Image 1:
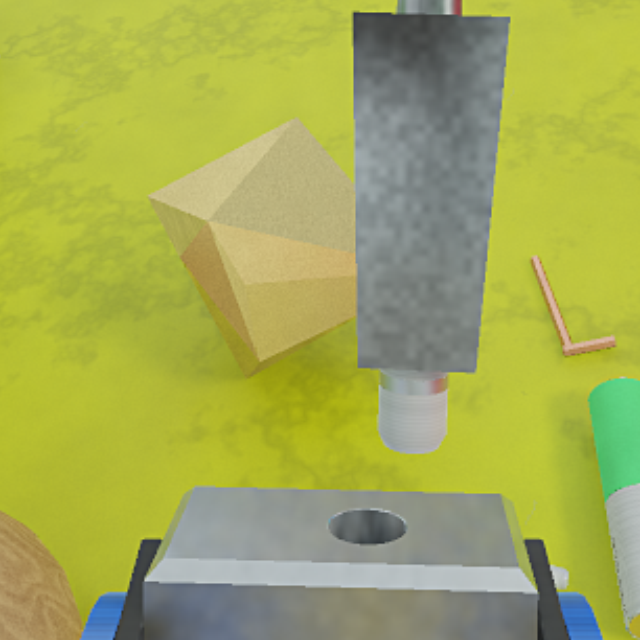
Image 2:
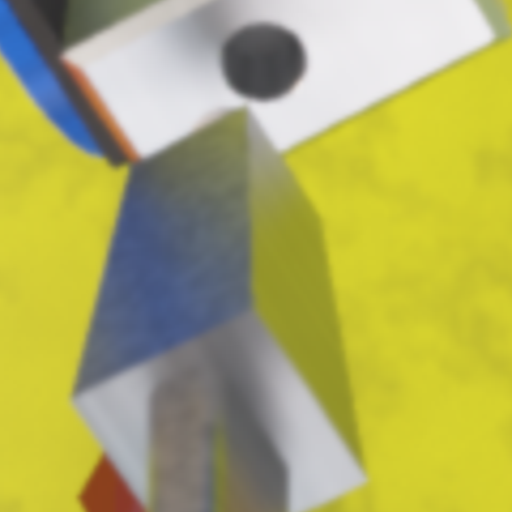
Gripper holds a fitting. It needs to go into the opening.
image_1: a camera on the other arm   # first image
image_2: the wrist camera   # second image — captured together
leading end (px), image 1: (411, 442)
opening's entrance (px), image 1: (367, 525)
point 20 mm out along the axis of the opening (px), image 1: (370, 255)
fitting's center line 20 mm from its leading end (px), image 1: (421, 171)
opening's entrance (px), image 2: (264, 62)
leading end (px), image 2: (227, 135)
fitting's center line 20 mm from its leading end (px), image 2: (222, 313)
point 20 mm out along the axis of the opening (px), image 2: (274, 220)
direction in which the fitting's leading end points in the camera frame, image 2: [0.00, -0.31, 0.95]
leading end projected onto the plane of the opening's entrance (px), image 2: (226, 91)
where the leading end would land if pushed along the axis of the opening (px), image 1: (410, 523)

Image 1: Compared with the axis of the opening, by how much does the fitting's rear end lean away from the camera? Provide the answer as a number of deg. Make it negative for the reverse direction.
-0.4

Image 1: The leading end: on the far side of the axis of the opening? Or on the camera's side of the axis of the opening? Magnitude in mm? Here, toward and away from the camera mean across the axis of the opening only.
0.5 mm to the far side

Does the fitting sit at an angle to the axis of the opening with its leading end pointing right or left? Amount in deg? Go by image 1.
1.4 degrees left

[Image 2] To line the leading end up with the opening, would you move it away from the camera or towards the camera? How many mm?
1.9 mm towards

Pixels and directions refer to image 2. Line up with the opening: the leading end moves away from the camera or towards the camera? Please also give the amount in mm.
1.9 mm towards
